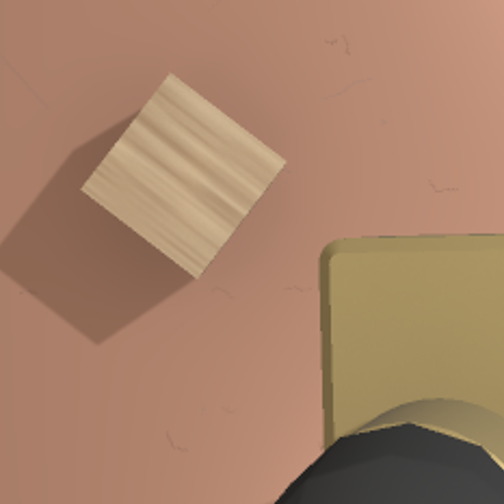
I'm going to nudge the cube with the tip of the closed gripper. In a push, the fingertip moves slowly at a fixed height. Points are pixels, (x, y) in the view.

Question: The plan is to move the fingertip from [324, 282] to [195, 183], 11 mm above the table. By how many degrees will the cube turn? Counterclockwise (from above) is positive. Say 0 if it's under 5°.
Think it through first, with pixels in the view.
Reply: In the view, it goes mostly left.
The center of mass is at [186, 178].
The push's line passes through the center of mass.
Pushing left, through the center of mass, slides it with almost no turn.
Answer: 0
